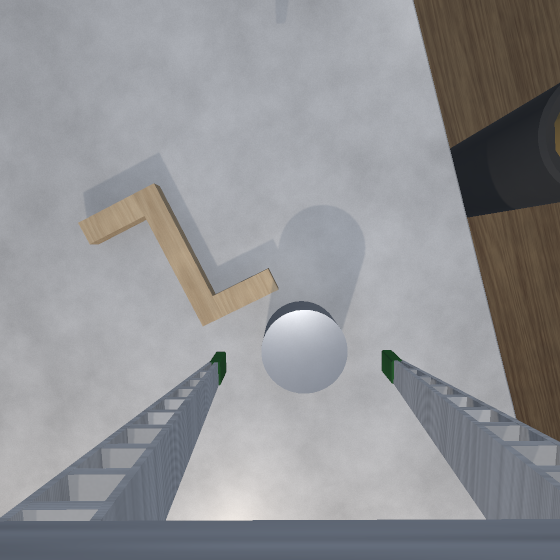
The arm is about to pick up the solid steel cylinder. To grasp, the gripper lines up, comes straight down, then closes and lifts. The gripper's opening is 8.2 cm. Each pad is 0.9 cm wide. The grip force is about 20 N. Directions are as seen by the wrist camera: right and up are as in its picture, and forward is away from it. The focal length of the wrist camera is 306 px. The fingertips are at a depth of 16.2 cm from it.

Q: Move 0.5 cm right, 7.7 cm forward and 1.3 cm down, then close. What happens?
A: It's held firmly, and lifts cleanly.

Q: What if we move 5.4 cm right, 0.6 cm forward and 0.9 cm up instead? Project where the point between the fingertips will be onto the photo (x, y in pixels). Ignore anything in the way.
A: (401, 342)

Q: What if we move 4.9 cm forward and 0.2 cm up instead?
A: (298, 339)

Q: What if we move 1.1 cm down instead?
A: (303, 382)

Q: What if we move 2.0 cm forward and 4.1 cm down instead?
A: (301, 421)
